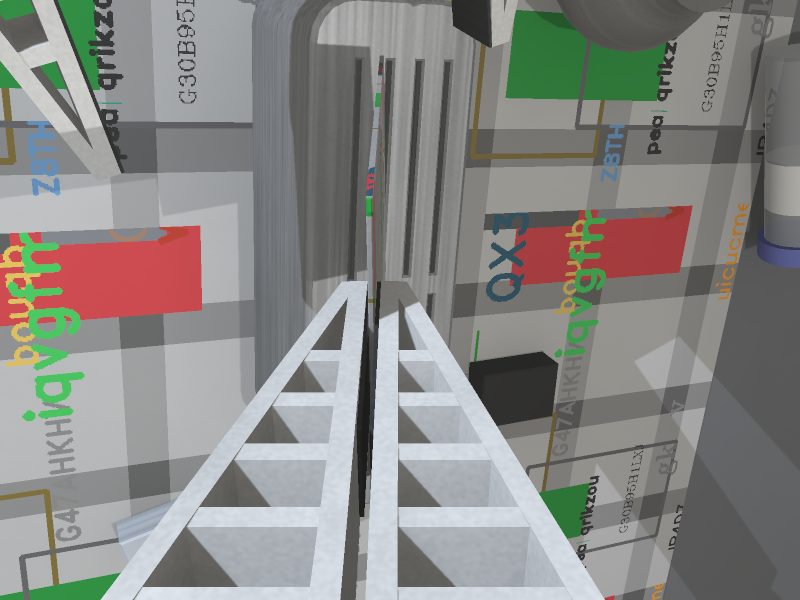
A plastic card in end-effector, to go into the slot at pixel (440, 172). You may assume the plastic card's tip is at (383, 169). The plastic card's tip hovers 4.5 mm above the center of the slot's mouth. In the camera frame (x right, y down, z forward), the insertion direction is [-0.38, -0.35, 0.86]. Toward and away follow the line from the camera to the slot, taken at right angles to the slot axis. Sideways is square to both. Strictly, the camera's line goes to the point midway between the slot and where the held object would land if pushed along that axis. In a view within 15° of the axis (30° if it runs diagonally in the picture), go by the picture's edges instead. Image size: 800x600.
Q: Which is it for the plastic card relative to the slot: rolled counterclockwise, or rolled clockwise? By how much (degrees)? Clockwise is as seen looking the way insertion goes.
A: Counterclockwise, 5°
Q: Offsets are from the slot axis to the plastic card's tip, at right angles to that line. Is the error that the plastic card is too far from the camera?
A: No
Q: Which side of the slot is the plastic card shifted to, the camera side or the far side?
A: The camera side, 17 mm.
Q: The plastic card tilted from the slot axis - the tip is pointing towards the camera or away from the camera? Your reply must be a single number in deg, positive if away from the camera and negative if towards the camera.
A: 16
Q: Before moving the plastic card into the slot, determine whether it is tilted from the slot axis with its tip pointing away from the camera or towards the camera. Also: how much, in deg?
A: Away, 16°
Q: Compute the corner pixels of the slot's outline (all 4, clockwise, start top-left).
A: (445, 65), (451, 65), (435, 270), (430, 270)
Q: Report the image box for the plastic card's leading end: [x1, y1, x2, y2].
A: [379, 61, 385, 264]
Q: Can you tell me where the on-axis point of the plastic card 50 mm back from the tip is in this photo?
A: (378, 260)
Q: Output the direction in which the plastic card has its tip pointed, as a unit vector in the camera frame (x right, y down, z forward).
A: [0.00, -0.48, 0.87]
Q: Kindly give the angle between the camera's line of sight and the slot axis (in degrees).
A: 28°
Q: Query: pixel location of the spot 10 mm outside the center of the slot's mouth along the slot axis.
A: (457, 181)
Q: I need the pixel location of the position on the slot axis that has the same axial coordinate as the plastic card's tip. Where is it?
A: (448, 176)
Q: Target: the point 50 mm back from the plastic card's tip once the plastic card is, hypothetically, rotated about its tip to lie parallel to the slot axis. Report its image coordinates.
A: (477, 225)
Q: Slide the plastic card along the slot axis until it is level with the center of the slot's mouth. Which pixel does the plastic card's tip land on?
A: (376, 165)
